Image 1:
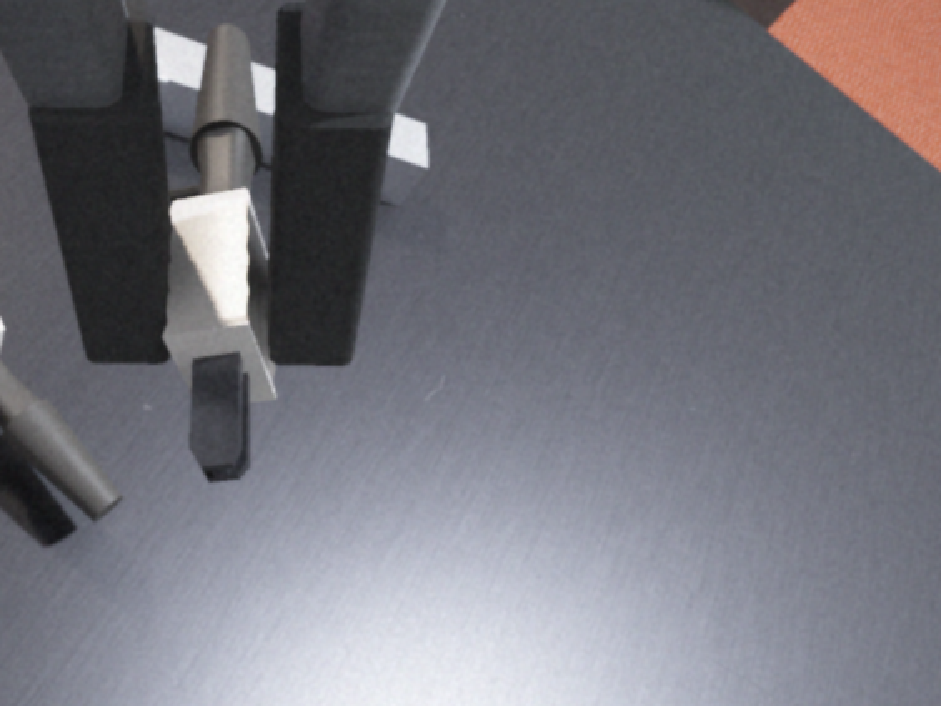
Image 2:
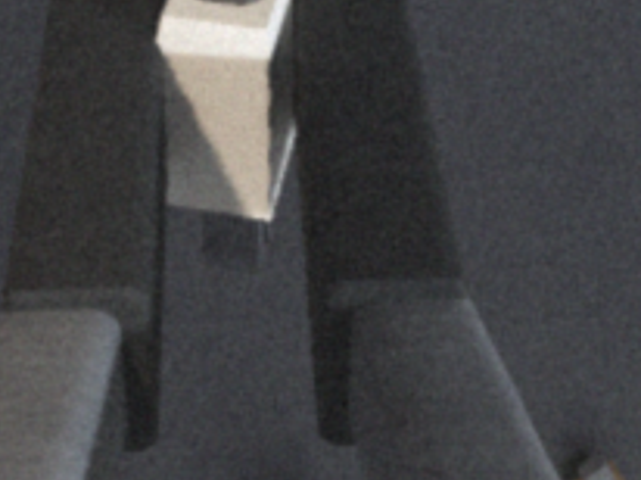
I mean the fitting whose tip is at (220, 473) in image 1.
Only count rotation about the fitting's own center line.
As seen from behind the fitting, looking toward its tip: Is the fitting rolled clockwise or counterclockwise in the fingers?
Clockwise

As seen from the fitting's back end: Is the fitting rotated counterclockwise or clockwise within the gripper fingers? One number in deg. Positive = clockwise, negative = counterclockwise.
14.1

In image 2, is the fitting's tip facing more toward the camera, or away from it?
Away

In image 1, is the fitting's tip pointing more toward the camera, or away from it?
Toward
